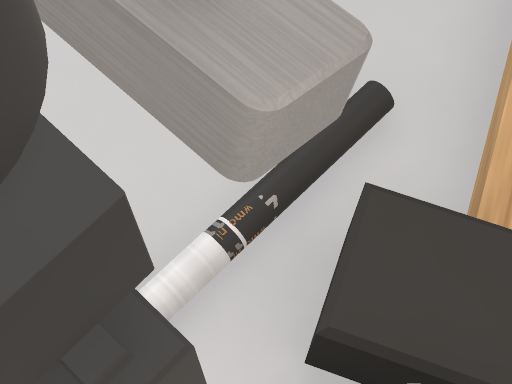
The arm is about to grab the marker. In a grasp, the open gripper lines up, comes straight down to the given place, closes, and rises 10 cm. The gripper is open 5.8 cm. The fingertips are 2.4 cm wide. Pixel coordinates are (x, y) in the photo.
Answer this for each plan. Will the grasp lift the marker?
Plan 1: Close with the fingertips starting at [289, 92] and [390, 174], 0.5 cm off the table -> Yes
